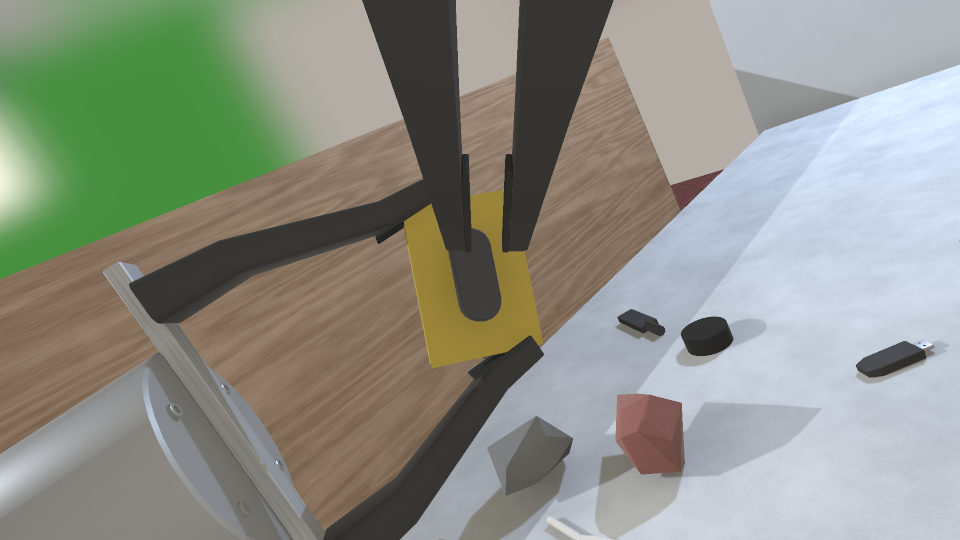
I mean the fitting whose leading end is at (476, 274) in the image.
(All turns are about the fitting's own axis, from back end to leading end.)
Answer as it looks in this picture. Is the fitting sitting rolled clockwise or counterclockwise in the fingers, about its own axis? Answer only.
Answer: clockwise
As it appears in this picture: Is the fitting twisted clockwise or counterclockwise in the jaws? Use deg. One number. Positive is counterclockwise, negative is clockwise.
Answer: -24
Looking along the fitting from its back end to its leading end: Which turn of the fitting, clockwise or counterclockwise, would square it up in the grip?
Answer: clockwise
